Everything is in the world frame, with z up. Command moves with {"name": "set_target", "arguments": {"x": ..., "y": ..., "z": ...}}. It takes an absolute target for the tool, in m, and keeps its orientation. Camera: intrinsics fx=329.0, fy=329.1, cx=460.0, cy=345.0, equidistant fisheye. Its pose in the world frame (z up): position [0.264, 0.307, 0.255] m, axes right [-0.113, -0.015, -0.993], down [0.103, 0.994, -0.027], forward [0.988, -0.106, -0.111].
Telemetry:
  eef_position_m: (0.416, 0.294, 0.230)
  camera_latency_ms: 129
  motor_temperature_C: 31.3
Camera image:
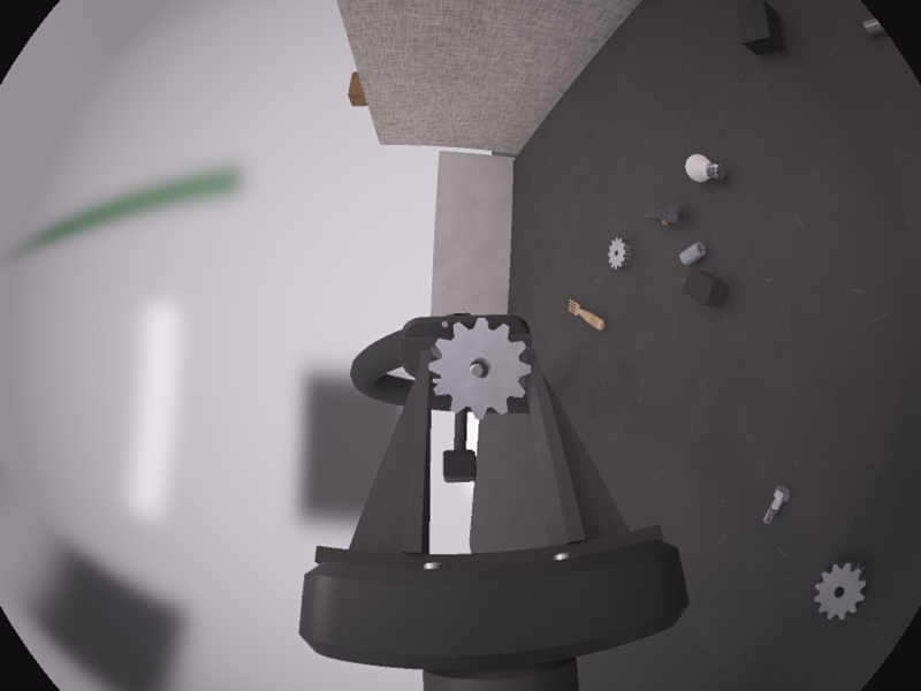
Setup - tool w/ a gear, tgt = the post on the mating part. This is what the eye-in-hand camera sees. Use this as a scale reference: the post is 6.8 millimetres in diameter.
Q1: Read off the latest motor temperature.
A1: 31.3 C
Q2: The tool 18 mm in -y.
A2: {"name": "set_target", "arguments": {"x": 0.416, "y": 0.276, "z": 0.230}}
